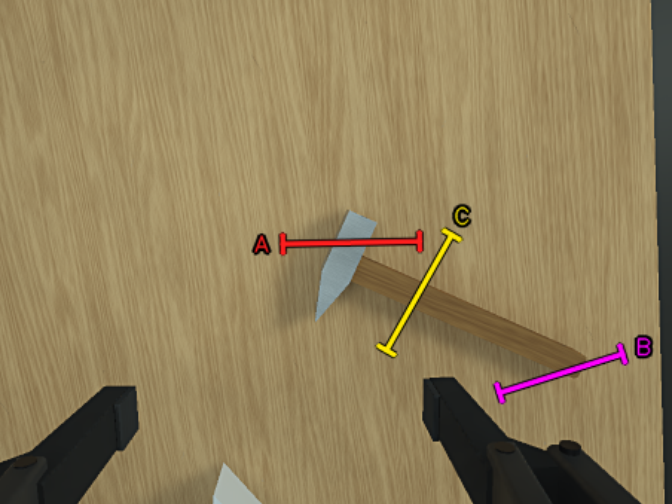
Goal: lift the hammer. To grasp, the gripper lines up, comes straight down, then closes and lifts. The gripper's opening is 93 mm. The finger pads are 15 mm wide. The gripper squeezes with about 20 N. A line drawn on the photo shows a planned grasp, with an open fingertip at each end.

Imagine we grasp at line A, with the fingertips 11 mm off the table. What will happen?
It's held firmly, and lifts cleanly.
